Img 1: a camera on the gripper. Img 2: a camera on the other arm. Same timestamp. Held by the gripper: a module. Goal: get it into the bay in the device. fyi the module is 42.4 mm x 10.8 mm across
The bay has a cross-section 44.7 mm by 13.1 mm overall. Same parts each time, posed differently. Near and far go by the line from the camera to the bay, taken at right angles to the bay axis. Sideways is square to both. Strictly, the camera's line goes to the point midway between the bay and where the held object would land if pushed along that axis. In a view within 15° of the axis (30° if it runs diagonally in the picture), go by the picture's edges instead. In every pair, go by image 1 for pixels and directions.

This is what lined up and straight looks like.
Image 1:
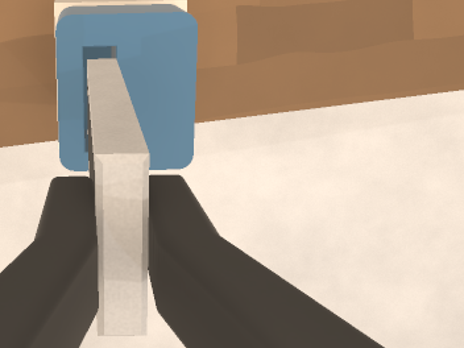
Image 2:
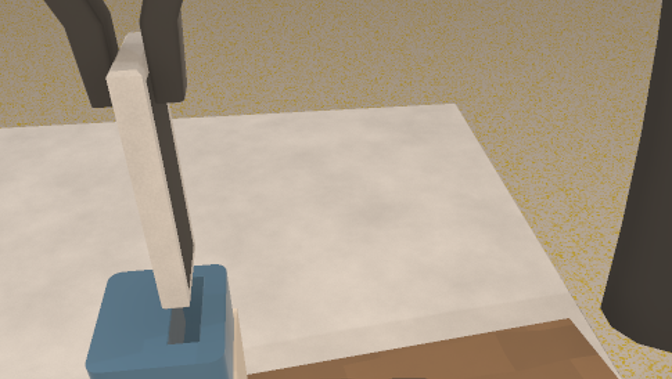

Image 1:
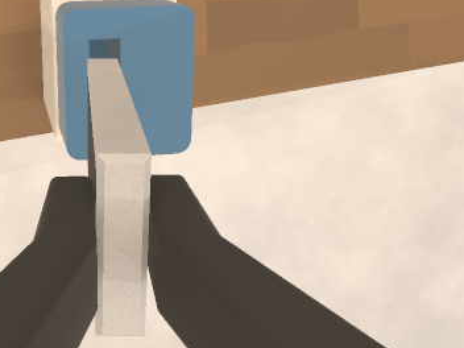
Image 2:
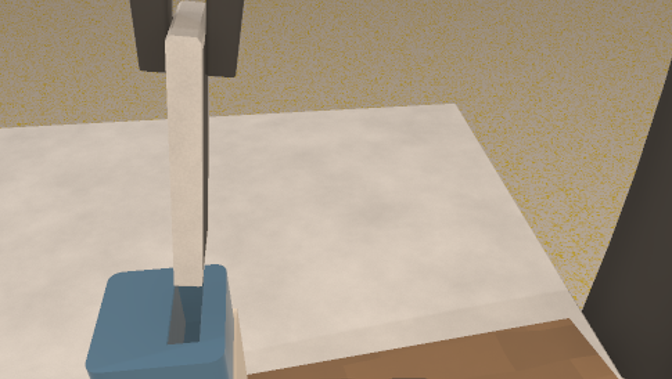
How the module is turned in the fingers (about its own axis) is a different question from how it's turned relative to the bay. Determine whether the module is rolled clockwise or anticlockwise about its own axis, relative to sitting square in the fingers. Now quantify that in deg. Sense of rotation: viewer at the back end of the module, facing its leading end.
clockwise, 1°
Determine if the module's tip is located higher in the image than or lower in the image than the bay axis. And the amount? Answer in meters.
lower, 0.0011 m
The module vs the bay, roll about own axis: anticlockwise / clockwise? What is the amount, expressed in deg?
clockwise, 1°

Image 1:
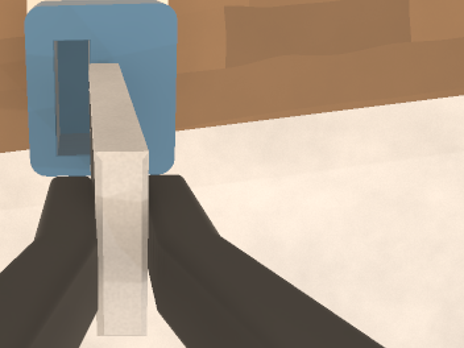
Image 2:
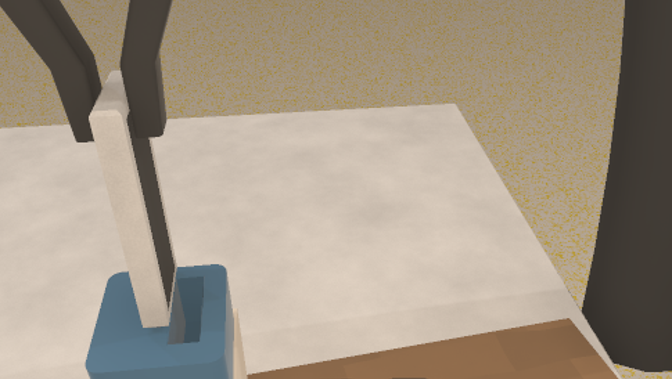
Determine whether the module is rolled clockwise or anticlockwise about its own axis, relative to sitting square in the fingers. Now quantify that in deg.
0°
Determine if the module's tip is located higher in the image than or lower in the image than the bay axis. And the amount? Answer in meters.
lower, 0.0067 m
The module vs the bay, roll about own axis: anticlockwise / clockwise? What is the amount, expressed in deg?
0°

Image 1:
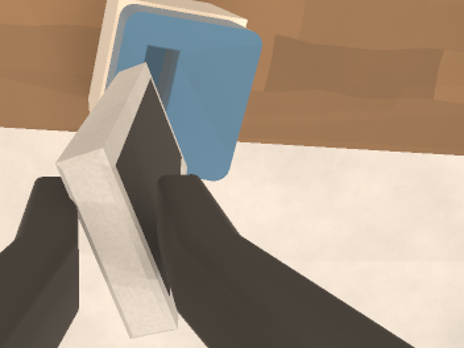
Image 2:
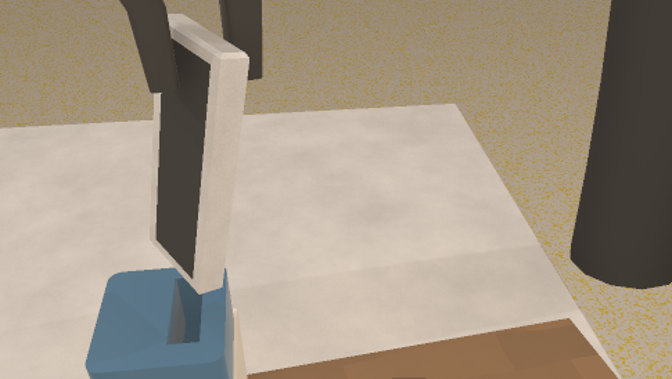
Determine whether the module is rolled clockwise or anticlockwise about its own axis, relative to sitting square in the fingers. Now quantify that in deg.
anticlockwise, 22°
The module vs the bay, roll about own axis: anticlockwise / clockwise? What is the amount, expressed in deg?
anticlockwise, 33°
